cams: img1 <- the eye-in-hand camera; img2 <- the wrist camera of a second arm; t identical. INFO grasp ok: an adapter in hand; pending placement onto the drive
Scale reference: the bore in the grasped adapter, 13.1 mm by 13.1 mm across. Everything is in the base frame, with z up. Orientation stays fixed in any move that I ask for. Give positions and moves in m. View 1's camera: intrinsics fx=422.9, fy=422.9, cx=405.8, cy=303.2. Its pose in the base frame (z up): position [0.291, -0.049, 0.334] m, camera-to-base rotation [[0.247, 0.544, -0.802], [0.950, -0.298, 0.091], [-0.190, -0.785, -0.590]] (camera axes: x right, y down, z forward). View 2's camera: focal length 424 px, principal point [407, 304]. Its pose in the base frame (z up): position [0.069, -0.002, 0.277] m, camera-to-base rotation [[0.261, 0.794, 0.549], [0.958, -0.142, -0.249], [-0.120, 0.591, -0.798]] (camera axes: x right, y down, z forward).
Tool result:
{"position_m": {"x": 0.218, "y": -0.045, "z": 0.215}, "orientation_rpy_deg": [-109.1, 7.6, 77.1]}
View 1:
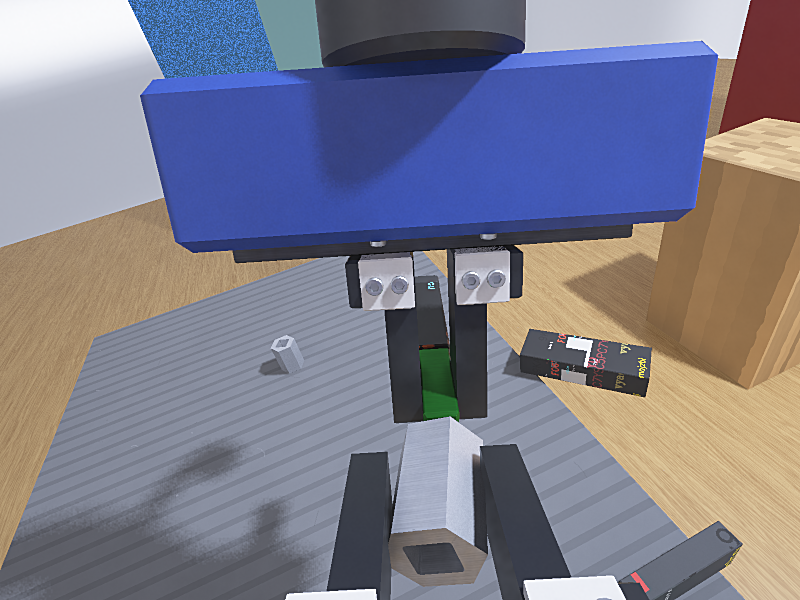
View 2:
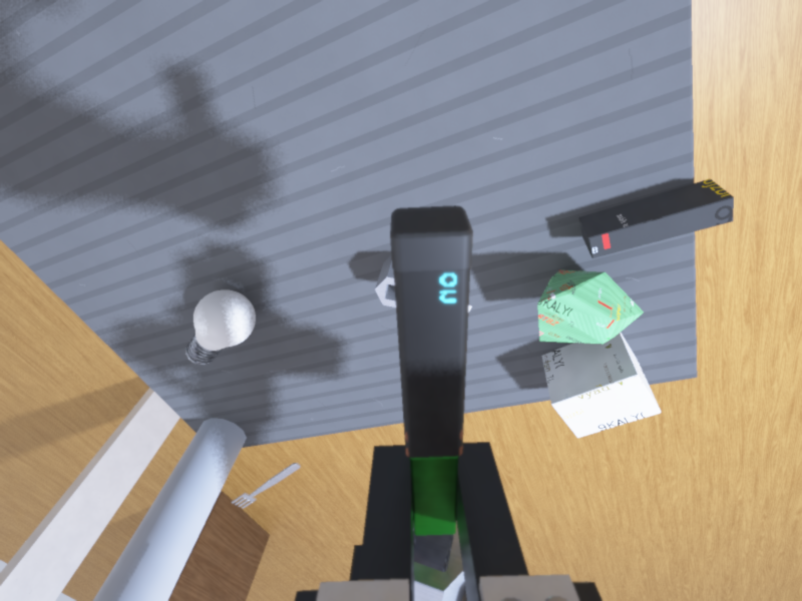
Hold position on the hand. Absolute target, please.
{"x": 0.218, "y": -0.045, "z": 0.215}
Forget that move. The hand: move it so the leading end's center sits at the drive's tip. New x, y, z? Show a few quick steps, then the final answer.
Now at {"x": 0.218, "y": -0.045, "z": 0.215}
Move by {"x": -0.010, "y": 0.003, "z": -0.004}
x: 0.218 - 0.010 = 0.208
y: -0.045 + 0.003 = -0.042
z: 0.215 - 0.004 = 0.211
=> {"x": 0.208, "y": -0.042, "z": 0.211}
